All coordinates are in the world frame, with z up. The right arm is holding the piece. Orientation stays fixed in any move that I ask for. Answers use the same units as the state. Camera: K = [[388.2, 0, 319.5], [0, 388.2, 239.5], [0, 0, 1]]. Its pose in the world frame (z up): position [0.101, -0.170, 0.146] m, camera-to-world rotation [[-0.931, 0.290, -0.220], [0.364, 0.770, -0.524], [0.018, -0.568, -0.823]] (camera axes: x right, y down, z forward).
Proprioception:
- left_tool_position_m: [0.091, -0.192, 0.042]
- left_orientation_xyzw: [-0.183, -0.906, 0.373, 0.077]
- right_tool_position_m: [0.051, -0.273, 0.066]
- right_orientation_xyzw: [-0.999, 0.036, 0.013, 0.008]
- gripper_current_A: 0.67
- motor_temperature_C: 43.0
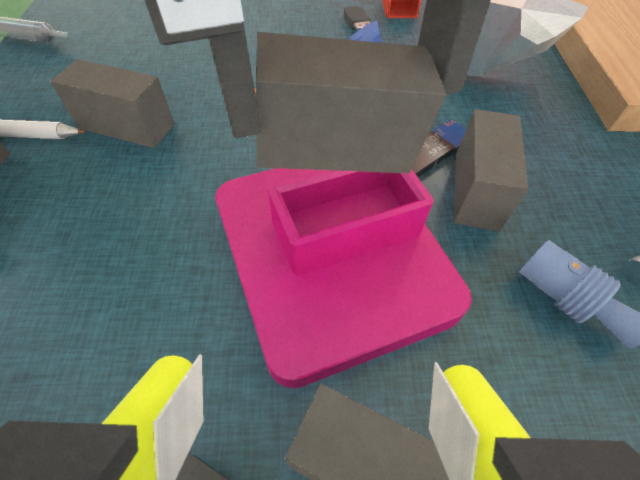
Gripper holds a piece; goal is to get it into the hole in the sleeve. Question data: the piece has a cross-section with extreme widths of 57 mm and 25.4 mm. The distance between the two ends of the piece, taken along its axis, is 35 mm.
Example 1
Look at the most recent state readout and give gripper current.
0.67 A
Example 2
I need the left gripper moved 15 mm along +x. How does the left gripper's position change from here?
[0.015, 0.000, 0.000]
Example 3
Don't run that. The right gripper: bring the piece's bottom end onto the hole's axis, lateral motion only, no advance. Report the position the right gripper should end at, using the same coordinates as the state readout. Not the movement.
[0.041, -0.273, 0.066]
